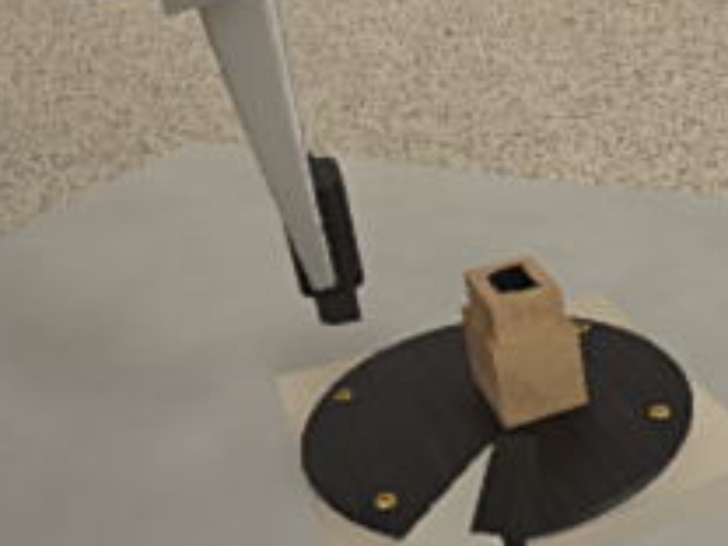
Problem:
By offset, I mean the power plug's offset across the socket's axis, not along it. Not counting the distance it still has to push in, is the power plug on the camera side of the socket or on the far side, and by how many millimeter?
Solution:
On the camera side, 6.9 mm.

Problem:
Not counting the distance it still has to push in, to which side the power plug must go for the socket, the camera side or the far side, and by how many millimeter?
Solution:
To the far side, 6.9 mm.

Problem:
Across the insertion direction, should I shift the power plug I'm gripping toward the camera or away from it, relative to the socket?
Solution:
I should shift it away from the camera.

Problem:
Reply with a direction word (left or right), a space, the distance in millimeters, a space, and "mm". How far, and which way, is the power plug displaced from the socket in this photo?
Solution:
left 41.8 mm

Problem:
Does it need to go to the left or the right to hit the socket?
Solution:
right

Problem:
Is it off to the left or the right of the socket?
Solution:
left
